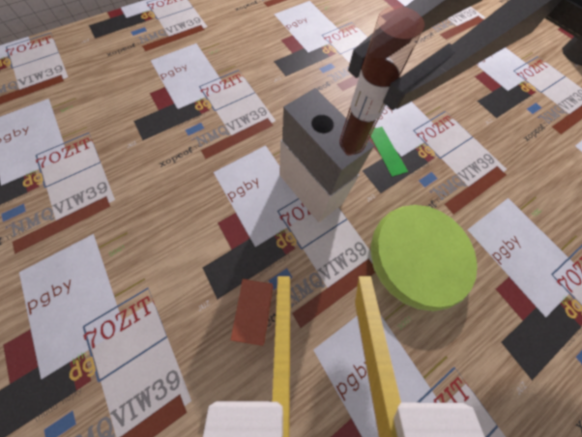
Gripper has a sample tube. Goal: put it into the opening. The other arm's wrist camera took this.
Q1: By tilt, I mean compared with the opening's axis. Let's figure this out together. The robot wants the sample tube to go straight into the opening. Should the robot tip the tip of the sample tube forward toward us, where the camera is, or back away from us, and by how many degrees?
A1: Forward toward us, 3 degrees.
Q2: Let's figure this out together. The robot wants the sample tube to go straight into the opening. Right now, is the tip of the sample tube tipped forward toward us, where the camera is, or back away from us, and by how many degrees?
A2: Back away from us, 3 degrees.
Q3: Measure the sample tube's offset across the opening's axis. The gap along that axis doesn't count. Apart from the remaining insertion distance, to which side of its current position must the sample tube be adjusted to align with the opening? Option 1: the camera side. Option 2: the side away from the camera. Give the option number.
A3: 2
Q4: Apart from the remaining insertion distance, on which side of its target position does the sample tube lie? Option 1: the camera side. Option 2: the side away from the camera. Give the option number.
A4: 1
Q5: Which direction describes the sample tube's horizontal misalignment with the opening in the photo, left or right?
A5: Right
